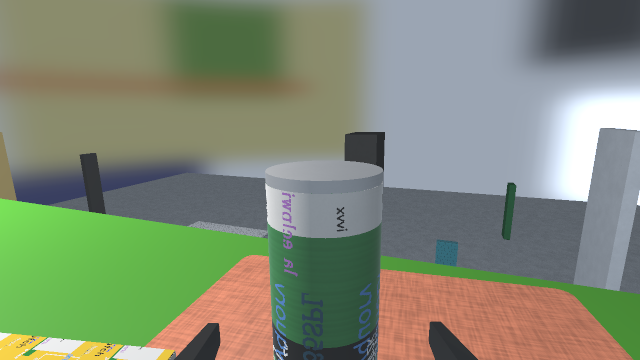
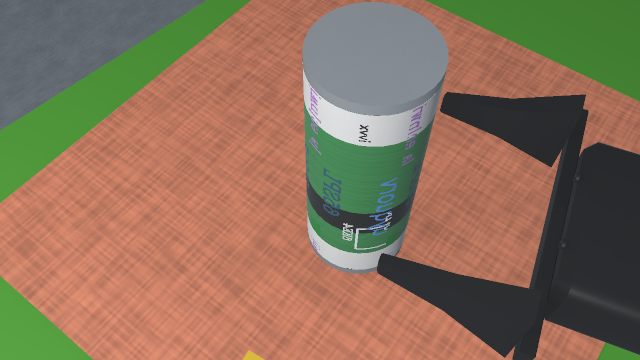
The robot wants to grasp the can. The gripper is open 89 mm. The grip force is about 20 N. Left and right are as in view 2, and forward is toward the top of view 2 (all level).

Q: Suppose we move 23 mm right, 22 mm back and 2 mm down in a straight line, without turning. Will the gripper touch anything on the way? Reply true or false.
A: false
